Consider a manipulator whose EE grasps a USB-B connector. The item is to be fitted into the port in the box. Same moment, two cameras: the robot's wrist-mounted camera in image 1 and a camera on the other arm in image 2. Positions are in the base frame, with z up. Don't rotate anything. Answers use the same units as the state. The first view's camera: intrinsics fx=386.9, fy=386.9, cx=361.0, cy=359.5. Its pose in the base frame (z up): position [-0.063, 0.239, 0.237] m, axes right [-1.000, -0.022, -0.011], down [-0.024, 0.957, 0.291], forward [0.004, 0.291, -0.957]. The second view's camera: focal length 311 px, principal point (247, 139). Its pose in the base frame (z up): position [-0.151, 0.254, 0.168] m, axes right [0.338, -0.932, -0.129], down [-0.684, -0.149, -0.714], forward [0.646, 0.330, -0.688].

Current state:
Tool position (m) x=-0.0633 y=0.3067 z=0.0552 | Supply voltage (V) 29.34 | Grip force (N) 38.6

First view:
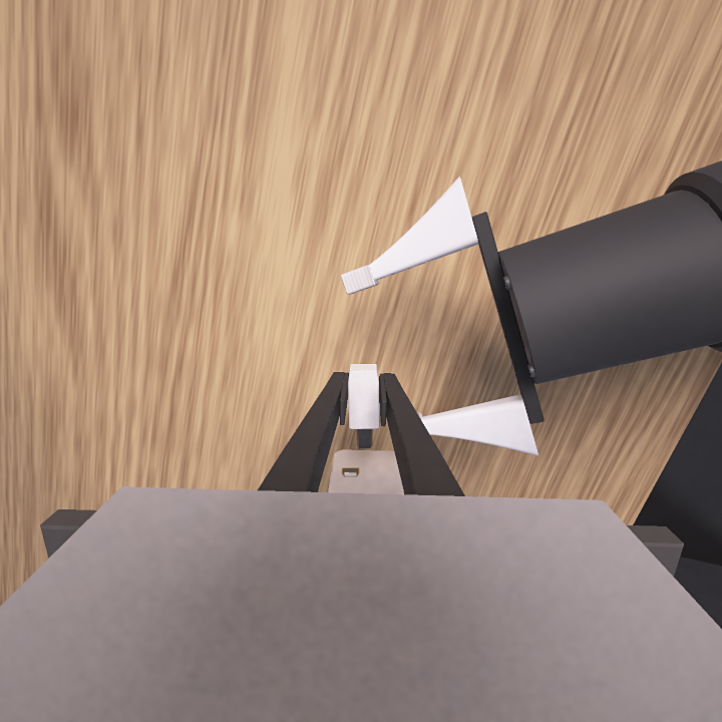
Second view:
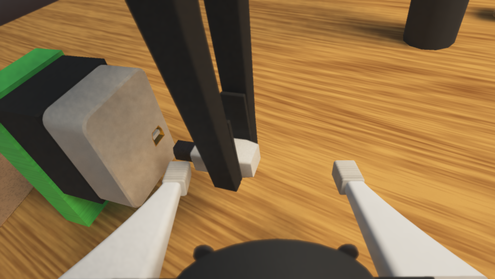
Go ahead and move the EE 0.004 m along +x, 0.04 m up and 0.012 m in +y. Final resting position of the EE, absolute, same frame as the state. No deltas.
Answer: x=-0.0593 y=0.3187 z=0.0952
